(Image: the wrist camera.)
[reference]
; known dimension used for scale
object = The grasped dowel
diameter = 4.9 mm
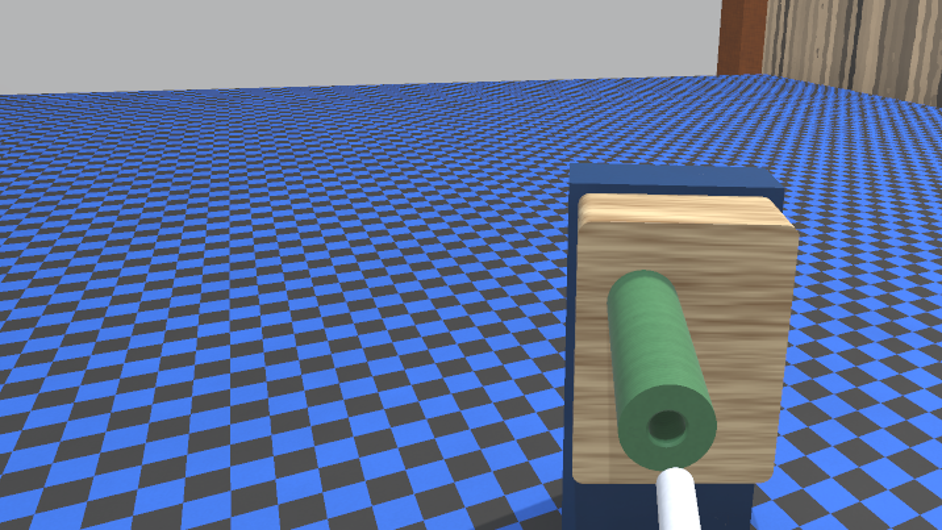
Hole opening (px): x=667, y=428
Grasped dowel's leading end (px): x=675, y=483
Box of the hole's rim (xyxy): [649, 412, 686, 444]
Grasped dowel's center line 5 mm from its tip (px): x=678, y=511
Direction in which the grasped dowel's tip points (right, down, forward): [0.00, -0.26, 0.97]
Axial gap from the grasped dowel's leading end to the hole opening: 13 mm
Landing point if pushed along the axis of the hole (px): x=663, y=424
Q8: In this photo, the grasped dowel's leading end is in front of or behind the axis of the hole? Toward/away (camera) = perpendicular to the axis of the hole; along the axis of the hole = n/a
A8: In front
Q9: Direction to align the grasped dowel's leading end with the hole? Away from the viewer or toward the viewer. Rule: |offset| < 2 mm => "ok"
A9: ok
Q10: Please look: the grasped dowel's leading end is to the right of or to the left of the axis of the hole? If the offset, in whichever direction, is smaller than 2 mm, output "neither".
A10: neither
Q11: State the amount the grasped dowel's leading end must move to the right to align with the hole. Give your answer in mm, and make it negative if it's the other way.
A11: 0
